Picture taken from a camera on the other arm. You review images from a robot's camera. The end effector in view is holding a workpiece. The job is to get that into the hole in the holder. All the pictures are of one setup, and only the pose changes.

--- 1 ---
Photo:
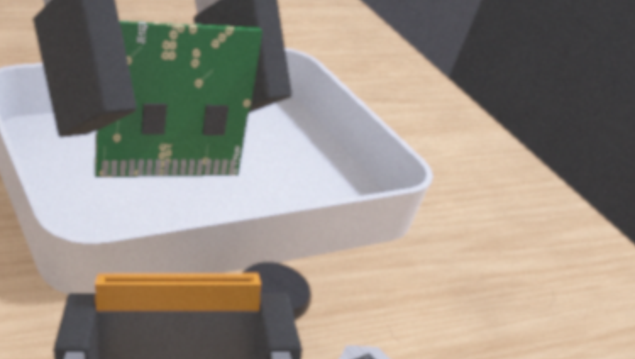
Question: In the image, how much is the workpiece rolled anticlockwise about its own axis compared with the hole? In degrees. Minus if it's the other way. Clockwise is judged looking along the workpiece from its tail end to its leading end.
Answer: 17.5
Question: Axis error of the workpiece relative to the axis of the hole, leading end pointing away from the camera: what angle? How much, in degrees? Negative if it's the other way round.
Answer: 5.4
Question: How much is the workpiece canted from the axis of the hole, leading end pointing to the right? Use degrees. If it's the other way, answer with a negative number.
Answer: -6.0
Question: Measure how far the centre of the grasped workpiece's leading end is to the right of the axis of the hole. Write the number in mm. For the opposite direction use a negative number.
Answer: -2.1

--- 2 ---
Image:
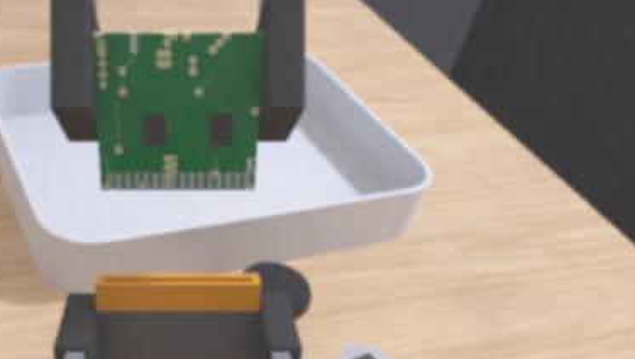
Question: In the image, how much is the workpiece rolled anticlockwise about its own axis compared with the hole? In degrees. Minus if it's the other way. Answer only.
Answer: 0.0
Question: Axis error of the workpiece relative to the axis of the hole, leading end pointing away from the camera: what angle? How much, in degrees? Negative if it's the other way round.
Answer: 0.0
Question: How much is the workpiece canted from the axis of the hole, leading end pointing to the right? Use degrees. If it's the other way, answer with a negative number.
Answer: 0.0
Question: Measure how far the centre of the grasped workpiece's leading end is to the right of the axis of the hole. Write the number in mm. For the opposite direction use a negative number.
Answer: 0.0

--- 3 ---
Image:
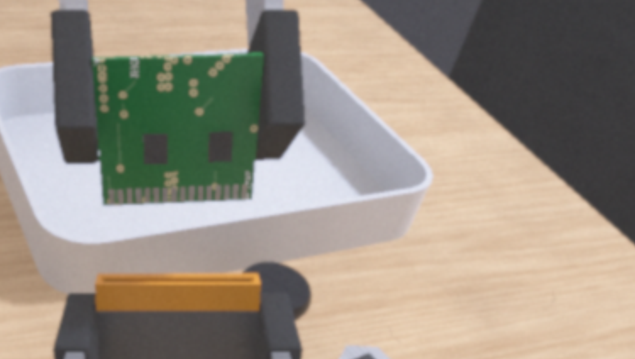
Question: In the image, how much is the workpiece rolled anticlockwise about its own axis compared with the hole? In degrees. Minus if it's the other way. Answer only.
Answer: 5.5
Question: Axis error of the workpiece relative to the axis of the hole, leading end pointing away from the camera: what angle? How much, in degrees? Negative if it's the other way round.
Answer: 8.9
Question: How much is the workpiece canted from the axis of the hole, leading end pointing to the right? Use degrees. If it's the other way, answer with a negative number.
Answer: -0.2
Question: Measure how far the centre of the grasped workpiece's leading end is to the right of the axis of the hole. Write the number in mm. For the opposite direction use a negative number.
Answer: 0.0

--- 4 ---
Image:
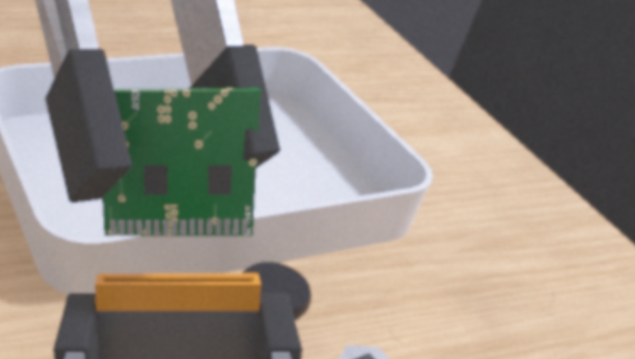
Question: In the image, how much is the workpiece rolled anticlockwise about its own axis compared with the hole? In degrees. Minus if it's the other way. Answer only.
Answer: 0.0
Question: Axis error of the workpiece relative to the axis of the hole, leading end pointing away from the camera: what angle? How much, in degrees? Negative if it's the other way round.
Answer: -0.3
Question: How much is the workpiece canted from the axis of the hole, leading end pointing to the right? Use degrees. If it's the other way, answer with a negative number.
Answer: 0.3
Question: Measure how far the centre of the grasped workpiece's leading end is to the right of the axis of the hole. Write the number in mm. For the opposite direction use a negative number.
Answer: 0.2

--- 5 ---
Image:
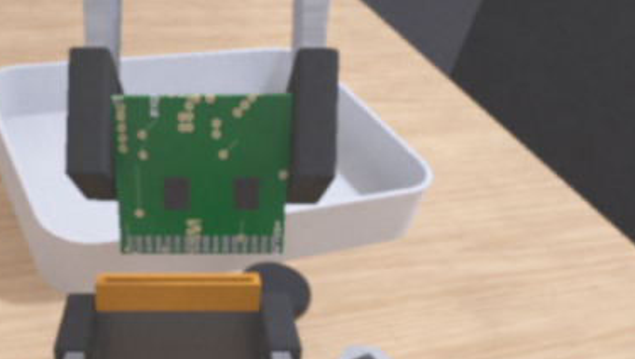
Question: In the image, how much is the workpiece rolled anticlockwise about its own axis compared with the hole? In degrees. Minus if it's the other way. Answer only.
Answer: -3.4
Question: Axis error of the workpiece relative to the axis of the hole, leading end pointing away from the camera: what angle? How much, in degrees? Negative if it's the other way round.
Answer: -0.5
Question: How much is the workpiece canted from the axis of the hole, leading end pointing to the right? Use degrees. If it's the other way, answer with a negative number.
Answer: 1.2
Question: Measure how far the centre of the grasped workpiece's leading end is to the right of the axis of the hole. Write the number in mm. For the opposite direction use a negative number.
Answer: 5.2

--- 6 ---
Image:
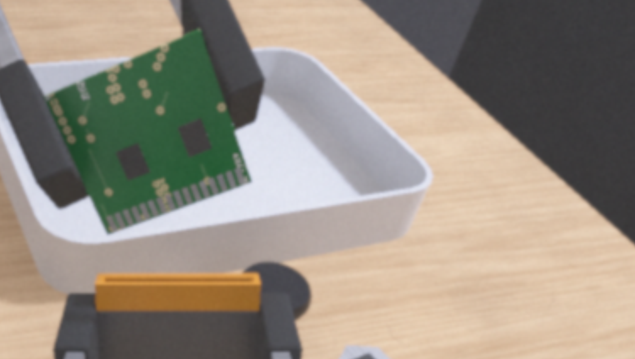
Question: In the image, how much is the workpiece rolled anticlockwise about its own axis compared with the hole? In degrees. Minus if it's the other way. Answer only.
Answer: -3.7
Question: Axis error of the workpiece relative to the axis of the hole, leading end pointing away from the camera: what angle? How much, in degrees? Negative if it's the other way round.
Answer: -0.7
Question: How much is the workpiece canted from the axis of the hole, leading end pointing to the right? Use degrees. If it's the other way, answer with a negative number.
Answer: 21.7
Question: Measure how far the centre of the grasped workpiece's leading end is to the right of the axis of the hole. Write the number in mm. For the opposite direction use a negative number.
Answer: 0.1

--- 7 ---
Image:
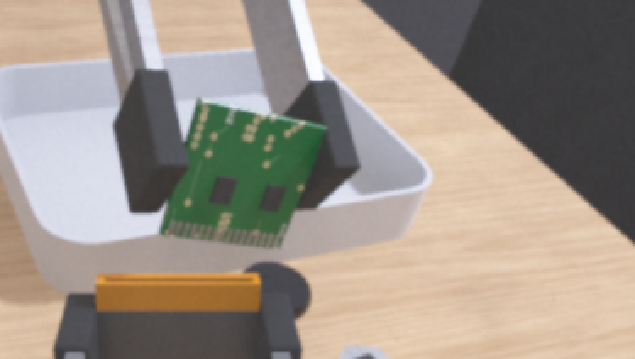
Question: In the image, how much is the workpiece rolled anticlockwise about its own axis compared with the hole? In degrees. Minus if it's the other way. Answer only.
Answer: 22.7
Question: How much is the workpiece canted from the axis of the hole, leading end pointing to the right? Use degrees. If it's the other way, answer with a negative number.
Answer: -16.3
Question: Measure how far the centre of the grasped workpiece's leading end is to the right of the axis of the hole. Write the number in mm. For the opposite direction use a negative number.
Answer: 10.4

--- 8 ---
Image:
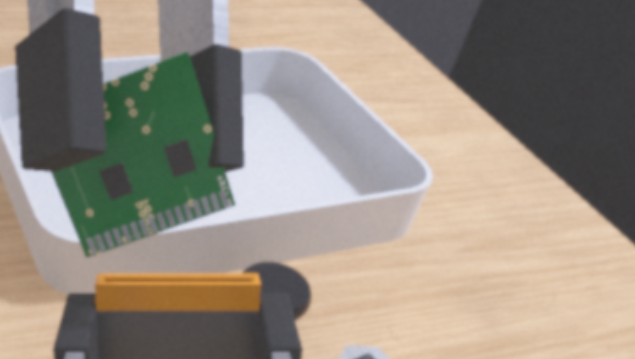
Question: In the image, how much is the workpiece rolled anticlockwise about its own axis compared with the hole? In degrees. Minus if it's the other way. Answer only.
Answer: 2.8
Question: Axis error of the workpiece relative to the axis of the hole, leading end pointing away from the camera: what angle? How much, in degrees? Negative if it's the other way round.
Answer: -6.7
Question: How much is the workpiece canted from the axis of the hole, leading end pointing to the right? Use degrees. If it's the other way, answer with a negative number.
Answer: 19.1
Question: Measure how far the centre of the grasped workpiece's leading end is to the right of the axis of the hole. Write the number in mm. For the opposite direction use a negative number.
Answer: -3.9
